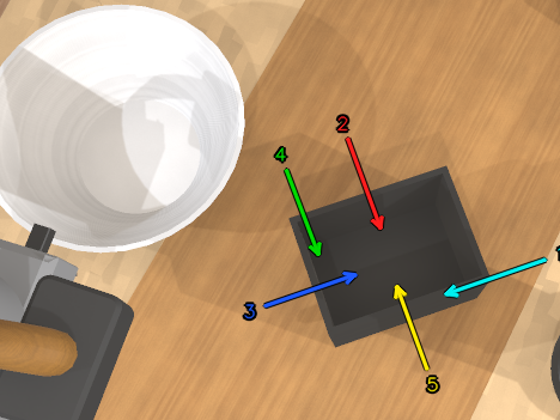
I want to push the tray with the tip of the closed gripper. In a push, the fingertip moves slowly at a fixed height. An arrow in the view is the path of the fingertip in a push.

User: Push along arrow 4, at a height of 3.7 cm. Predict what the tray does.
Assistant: It slides, and turns counterclockwise by about 20° (seen from above).
